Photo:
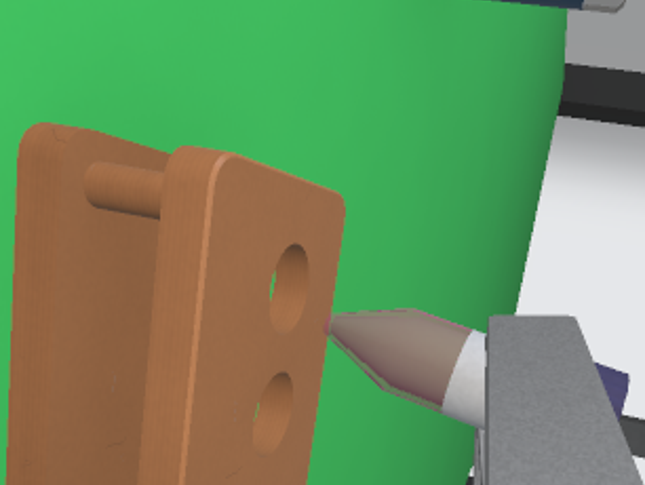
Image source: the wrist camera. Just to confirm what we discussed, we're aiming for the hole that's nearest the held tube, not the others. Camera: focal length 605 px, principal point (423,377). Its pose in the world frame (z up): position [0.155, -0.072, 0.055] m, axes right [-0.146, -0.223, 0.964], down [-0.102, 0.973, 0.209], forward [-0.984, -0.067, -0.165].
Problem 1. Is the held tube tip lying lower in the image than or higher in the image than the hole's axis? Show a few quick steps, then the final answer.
Leading end at (328,323), hole at (290,289)
Gap along the axis ≈ 6.1 mm
Pushed straight in, it lands at (285,314)
Its miss has a component of 25.1 px down in the image
Scale that way ≈ 7.52 px/mm
Offset = 25.1 / 7.52 = 3.3 mm
Final answer: Lower
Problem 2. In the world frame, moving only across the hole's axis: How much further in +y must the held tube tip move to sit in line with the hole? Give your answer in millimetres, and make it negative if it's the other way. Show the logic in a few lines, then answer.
Move down in the image ≈ -3.3 mm, along [-0.15, 0.99, 0.00]
Move away from the camera ≈ 0.0 mm, along [-0.99, -0.15, 0.00]
y: -3.3 × 0.99 + 0.0 × -0.15 = -3.3 mm
Final answer: -3.3
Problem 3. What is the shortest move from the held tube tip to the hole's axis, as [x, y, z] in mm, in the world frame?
[0.5, -3.3, 0.0]
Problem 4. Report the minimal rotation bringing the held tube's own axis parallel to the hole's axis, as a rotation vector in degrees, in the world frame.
[8, 1, 0]
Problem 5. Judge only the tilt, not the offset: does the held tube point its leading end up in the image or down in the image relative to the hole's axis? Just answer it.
Up
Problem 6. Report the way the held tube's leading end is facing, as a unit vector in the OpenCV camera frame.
[-0.92, -0.35, 0.16]
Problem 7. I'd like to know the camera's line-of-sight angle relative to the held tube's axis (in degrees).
71°
